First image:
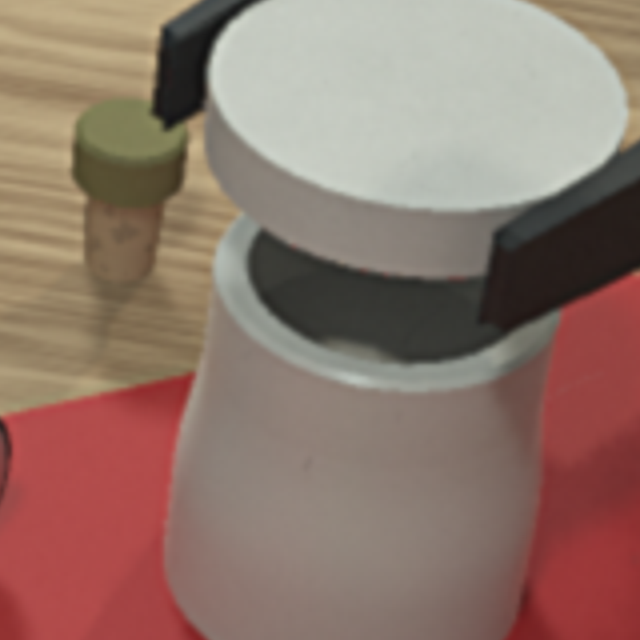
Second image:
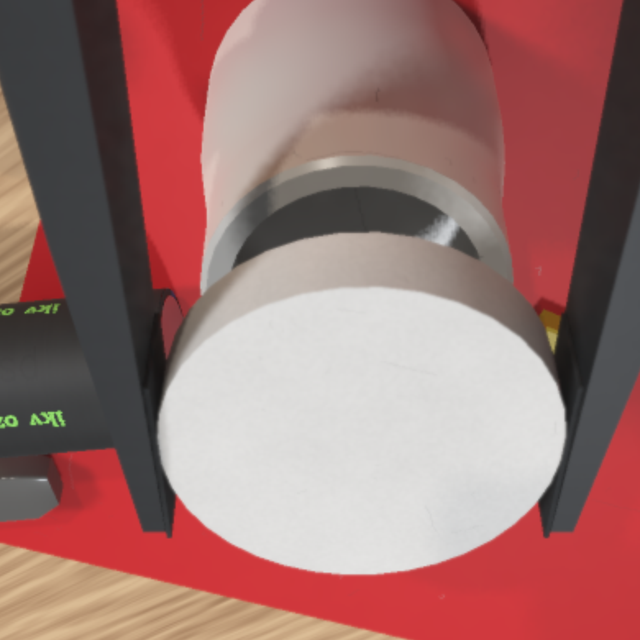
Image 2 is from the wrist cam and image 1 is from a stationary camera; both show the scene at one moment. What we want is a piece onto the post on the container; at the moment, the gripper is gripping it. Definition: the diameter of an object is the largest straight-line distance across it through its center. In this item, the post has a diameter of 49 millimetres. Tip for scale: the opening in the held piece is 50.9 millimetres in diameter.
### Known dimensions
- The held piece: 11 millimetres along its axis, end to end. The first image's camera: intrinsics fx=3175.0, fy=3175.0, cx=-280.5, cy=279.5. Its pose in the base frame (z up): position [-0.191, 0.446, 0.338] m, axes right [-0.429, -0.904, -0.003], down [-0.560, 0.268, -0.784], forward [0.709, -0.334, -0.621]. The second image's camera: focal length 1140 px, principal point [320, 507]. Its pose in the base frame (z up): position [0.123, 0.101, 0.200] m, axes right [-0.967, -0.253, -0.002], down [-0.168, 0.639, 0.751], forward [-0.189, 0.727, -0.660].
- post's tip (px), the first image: [388, 274]
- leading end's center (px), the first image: [406, 154]
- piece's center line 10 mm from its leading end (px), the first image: [415, 94]
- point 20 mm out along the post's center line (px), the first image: [406, 161]
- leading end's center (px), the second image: [359, 393]
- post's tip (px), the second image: [356, 298]
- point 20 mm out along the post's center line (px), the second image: [359, 384]
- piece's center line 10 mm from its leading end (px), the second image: [360, 442]
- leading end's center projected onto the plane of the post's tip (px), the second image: [356, 299]
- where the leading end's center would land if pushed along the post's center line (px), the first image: [386, 275]
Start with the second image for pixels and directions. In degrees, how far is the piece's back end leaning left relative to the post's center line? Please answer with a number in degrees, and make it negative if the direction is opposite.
0.2
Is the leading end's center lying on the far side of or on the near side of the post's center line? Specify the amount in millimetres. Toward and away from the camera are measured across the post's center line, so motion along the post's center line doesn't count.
0.4 mm to the far side
